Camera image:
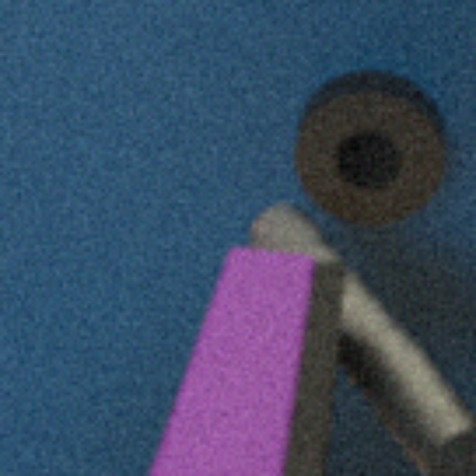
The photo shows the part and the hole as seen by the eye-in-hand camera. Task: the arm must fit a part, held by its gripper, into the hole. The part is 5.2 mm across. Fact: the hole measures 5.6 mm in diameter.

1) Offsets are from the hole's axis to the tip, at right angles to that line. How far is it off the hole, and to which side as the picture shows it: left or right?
6 mm to the left
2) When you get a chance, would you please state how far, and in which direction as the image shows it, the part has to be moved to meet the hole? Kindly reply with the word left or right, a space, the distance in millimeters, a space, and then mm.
right 6 mm
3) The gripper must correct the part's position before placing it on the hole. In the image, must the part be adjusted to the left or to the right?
To the right
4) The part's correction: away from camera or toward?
Toward the camera.
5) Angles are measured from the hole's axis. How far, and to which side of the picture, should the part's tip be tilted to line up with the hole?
31° to the right
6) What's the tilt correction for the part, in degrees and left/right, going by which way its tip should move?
31° right
